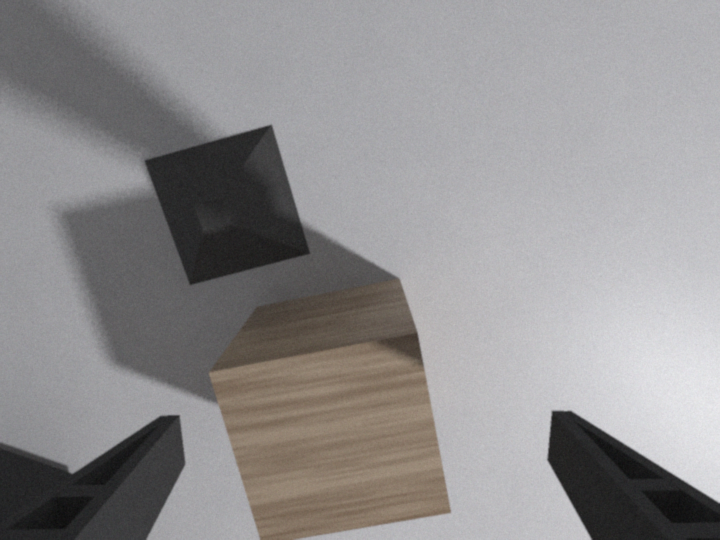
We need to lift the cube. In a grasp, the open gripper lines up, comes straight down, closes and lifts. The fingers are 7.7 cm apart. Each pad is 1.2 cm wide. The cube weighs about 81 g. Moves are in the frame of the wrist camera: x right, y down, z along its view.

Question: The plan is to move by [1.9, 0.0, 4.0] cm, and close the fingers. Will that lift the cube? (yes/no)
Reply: no
